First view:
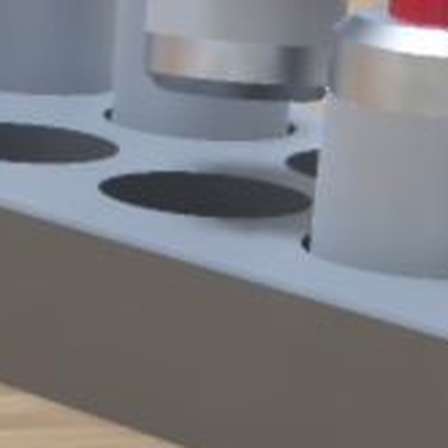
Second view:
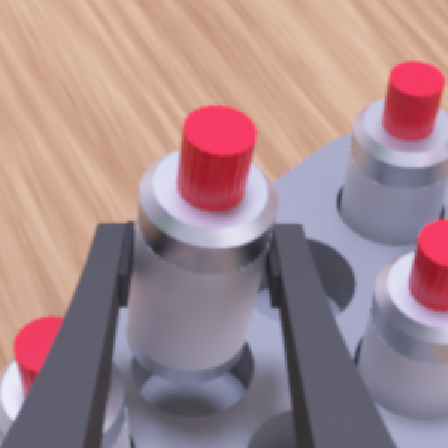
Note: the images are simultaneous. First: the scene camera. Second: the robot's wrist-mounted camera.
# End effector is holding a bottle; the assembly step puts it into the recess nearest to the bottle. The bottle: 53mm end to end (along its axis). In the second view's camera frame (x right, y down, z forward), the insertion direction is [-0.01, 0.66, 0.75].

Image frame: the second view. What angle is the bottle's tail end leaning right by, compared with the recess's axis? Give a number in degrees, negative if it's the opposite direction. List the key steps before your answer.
Lower end at (184, 340)
50 mm back along its center line: (217, 143)
If it were straight, that would be at (181, 141)
The difference has a component of 35.8 px right
At about 6.7 px/mm, that's 35.8 / 6.7 = 5.3 mm
Its tail end leans asin(5.3 / 50) = 6° that way, so its lower end points left
Answer: 6

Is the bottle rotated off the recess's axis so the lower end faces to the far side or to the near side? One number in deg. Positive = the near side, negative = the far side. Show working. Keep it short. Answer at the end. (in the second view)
Lower end at (184, 340)
50 mm back along its center line: (217, 143)
If it were straight, that would be at (181, 141)
The difference has a component of 1.7 px to the near side
At about 4.55 px/mm, that's 1.7 / 4.55 = 0.4 mm
Its tail end leans asin(0.4 / 50) = 0° that way
Answer: 0

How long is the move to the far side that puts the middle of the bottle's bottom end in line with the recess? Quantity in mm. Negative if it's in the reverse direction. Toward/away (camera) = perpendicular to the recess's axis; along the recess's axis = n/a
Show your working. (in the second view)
The second view: lower end at (184, 340), recess at (192, 364)
The first view: lower end at (239, 93), recess at (205, 194)
Let g be the gap along the axis, d the offset away from the second view's camera, and s the offset to the right in the second view
s ≈ -1.5 mm
In the second view it looks 4.5 mm out along the axis: 0.57 g + 0.82 d + 0.01 s = 4.5
In the first view it looks 11.2 mm out along the axis: 0.98 g - 0.01 d + 0.2 s = 11.2
Solving: g = 11.7 mm, d = -2.6 mm
Answer: 2.6
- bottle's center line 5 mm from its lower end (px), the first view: (243, 48)
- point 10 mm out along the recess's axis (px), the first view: (213, 105)
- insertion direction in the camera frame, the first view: [-0.07, 0.93, 0.37]
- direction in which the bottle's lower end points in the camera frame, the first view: [-0.07, 0.96, 0.27]
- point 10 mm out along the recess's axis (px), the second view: (192, 333)
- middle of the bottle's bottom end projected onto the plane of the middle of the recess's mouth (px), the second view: (185, 375)
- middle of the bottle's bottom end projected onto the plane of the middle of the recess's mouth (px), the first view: (229, 198)

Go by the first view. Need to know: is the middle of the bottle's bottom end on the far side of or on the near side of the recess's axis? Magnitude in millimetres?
near side, 1.3 mm

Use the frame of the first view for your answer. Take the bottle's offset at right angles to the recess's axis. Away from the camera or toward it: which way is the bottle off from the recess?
toward

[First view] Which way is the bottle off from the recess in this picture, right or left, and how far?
Right, 2.8 mm

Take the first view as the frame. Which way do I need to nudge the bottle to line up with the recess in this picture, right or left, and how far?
Left, 2.8 mm

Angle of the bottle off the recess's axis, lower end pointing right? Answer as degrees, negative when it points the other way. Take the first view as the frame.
0
